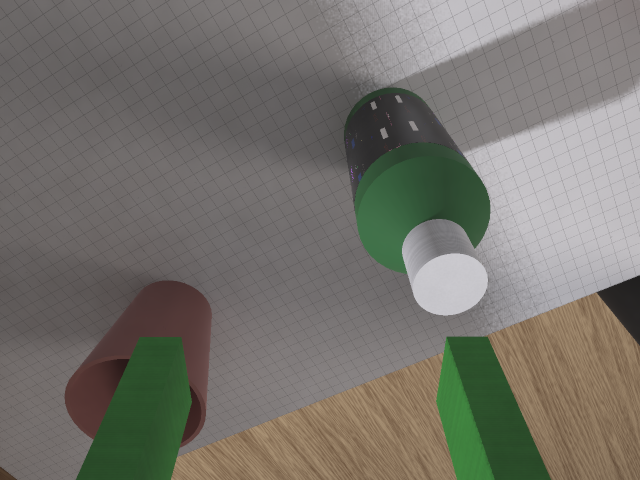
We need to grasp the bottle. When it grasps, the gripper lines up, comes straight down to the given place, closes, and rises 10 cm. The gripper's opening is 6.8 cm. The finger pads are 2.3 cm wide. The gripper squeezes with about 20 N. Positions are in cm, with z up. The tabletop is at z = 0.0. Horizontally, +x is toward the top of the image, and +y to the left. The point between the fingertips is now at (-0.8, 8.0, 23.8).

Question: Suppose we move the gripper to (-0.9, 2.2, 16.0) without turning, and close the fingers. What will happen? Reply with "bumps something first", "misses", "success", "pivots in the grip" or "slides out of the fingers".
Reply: success

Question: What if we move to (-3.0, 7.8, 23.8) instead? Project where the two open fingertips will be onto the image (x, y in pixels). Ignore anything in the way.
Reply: (203, 426) and (437, 426)

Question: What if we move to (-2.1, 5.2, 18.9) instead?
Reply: (296, 299) and (483, 299)
